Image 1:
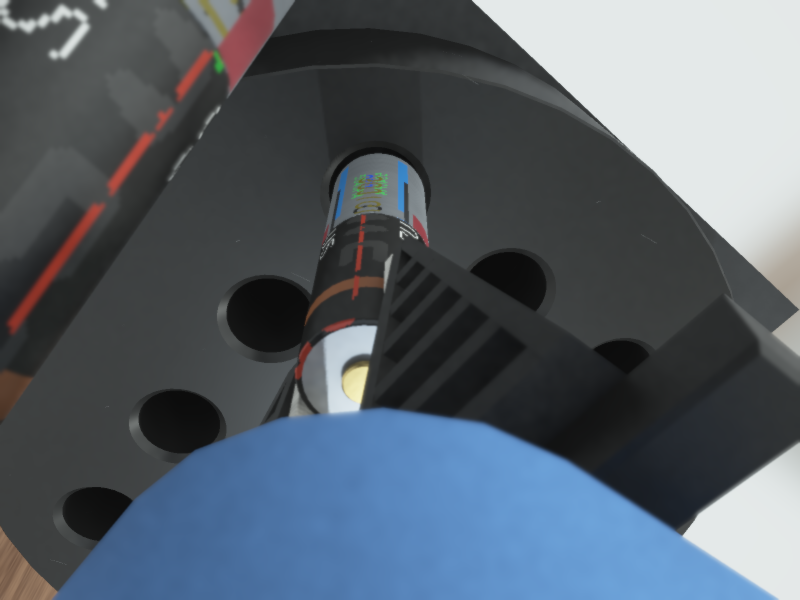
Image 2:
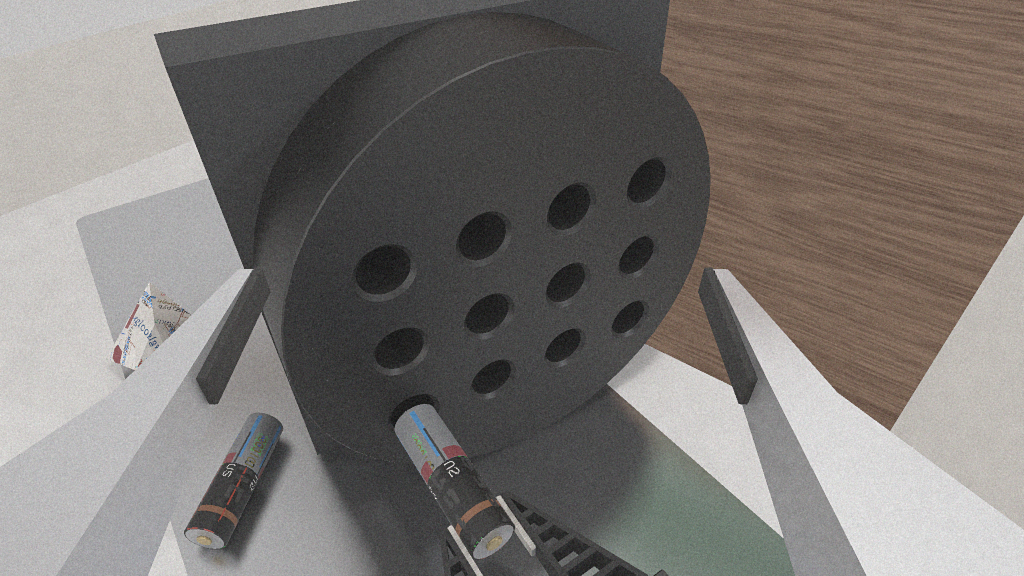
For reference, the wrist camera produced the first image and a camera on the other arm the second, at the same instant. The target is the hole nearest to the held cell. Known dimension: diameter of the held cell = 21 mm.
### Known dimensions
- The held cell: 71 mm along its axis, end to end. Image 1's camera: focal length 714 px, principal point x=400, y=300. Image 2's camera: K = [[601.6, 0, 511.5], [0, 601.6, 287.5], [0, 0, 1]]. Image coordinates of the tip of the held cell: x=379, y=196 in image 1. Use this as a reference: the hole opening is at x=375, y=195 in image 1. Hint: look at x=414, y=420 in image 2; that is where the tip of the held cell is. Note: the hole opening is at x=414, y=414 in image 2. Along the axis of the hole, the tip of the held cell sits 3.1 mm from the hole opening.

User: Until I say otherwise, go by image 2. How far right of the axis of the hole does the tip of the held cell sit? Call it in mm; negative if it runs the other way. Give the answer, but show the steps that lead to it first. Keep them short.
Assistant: Leading end at x=414, y=420, hole at x=414, y=414
Gap along the axis ≈ 3.1 mm
Pushed straight in, it lands at x=412, y=415
Its miss has a component of 2.1 px left
Scale that way ≈ 2.17 px/mm
Offset = 2.1 / 2.17 = 1.0 mm
=> -1.0
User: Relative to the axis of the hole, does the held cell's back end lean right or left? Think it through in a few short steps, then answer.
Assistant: Leading end at x=414, y=420
50 mm back along its center line: x=468, y=503
If it were straight, that would be at x=461, y=504
The difference has a component of 7.1 px right
At about 2.47 px/mm, that's 7.1 / 2.47 = 2.9 mm
Its back end leans asin(2.9 / 50) = 3° that way, so its leading end points left
=> right
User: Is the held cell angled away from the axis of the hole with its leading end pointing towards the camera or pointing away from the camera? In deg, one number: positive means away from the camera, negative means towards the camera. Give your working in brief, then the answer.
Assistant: If it were straight, the held cell would be seen about 52° from end-on
It's seen about 55° from end-on
Its back end leans 55 - 52 = 3° away from the camera, so its leading end points towards the camera
=> -3
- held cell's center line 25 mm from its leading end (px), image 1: x=375, y=244
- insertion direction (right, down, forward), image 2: [-0.49, -0.55, 0.67]
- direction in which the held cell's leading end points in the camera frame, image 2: [-0.55, -0.55, 0.62]
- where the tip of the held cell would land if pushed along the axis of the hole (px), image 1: x=378, y=192
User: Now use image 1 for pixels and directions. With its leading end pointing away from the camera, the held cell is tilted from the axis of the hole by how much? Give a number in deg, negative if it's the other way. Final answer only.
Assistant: -1
